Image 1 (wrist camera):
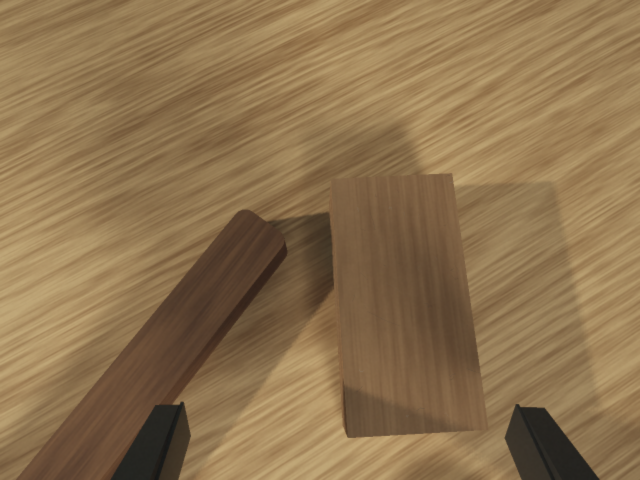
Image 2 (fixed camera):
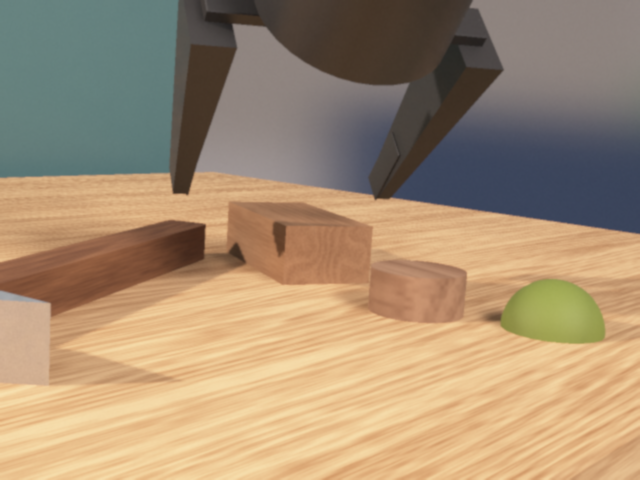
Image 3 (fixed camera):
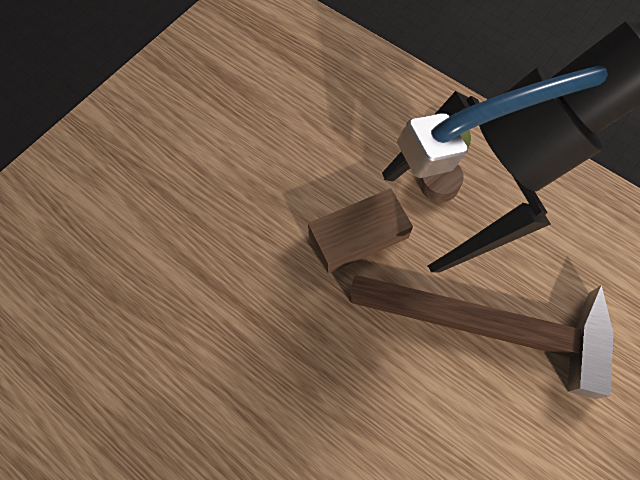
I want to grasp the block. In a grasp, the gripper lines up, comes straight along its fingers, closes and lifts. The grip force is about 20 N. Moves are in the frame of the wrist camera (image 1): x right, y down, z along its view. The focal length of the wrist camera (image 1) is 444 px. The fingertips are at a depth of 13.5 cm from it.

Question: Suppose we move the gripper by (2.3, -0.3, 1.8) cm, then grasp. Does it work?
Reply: Yes.

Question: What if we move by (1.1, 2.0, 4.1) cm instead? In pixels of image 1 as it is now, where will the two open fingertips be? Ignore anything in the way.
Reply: (246, 428) and (493, 430)

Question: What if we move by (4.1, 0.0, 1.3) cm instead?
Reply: (322, 403) and (616, 405)
